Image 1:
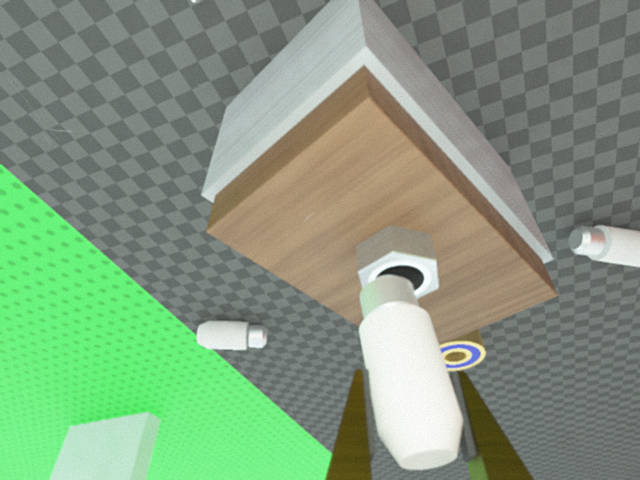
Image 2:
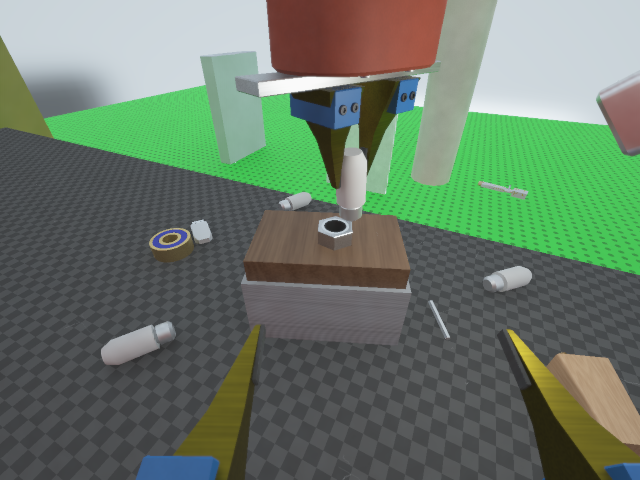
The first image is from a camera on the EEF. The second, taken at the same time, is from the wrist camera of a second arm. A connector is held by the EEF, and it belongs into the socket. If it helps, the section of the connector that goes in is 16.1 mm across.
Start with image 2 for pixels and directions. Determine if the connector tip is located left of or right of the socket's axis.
Right

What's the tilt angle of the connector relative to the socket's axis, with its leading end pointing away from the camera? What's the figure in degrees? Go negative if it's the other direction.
+4.4

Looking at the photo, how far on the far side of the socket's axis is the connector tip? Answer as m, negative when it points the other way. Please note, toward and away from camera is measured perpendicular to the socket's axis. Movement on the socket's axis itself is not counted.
-0.0009

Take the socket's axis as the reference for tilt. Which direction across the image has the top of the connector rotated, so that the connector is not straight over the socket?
Left

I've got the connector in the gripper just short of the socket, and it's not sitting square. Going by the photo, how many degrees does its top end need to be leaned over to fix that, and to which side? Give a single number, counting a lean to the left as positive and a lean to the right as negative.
-3.4°
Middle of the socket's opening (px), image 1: [399, 280]
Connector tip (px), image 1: [384, 287]
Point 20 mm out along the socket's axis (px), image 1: [407, 333]
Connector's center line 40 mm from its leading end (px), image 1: [417, 418]
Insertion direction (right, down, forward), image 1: [0.01, -0.72, 0.69]
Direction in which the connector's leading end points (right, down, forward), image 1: [-0.09, -0.71, 0.70]
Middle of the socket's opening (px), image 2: [335, 226]
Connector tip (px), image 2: [350, 216]
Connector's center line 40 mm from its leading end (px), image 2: [351, 165]
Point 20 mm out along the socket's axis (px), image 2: [336, 202]
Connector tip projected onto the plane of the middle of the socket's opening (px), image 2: [349, 227]
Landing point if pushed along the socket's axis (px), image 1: [381, 263]

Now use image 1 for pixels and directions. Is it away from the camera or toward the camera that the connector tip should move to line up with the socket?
Away

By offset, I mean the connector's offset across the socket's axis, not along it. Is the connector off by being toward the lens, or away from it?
Toward the lens, 9.8 mm.
